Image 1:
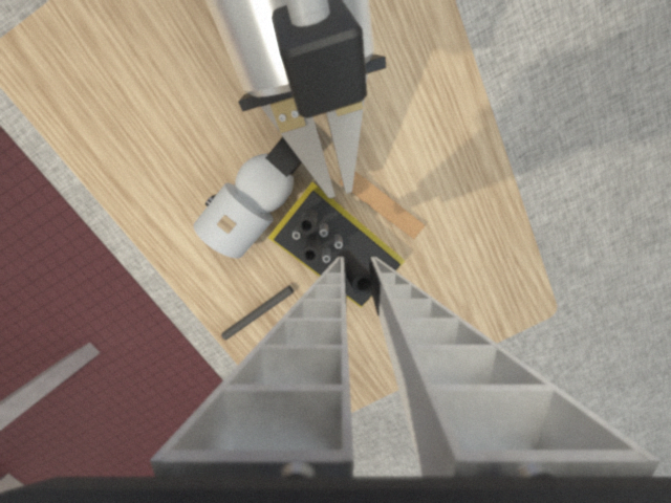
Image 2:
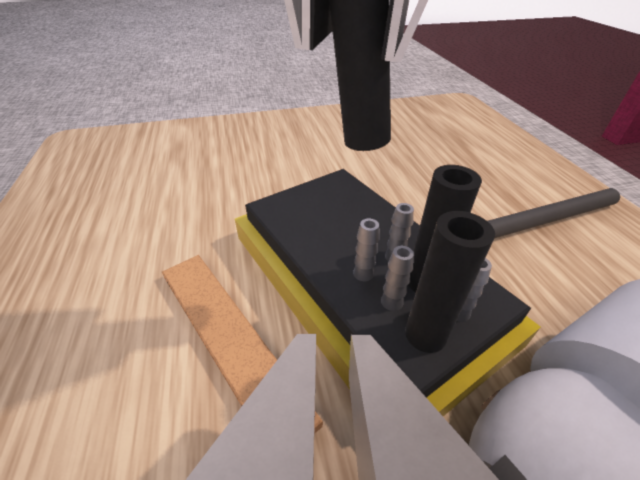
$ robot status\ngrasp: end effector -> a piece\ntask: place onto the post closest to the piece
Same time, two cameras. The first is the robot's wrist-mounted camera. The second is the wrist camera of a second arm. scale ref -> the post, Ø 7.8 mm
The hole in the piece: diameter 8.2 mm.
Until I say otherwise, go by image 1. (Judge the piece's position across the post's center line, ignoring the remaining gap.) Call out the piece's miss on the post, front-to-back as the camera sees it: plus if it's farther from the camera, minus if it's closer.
+3.0 mm

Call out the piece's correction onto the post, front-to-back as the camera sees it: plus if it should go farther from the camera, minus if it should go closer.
-3.0 mm

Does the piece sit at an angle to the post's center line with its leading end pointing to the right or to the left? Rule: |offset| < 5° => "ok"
left

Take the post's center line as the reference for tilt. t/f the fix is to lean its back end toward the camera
true

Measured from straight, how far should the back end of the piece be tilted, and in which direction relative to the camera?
2°, toward the camera

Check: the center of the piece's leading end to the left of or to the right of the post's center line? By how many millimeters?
right, 3.3 mm

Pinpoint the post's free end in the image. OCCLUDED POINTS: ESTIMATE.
[338, 245]

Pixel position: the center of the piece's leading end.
[345, 258]

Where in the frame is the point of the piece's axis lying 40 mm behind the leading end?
[361, 280]

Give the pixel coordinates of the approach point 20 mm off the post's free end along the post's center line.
[339, 252]

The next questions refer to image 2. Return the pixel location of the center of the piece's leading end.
[367, 140]

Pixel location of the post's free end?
[369, 224]

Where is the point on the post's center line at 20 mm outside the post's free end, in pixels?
[376, 172]

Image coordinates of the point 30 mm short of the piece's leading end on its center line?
[359, 17]

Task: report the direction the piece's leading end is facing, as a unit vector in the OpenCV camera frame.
[0.14, 0.76, 0.63]

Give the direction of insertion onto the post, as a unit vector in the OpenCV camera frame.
[0.00, 0.73, 0.68]

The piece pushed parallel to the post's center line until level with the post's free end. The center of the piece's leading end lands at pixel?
[359, 218]

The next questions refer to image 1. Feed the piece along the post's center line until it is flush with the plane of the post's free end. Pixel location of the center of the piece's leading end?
[343, 247]

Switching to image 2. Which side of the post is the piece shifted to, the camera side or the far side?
The far side, 2.8 mm.

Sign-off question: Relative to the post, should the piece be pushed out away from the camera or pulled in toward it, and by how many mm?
In toward the camera, 2.8 mm
